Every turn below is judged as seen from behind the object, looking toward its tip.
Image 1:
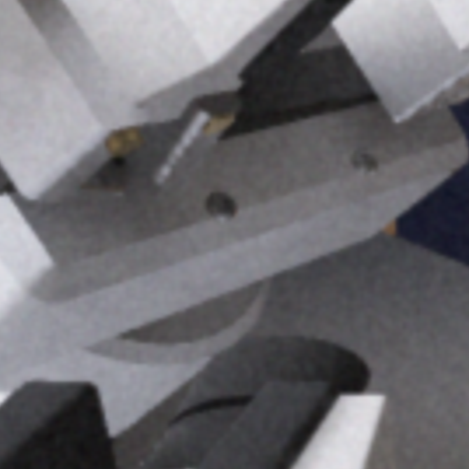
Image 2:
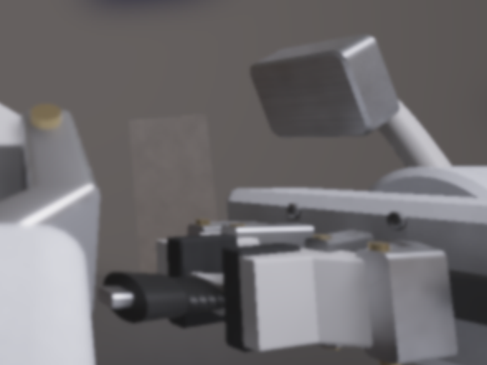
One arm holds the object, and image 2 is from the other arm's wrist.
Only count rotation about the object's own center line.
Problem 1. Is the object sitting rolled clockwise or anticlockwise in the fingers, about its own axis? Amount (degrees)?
5° anticlockwise
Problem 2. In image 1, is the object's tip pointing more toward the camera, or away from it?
away
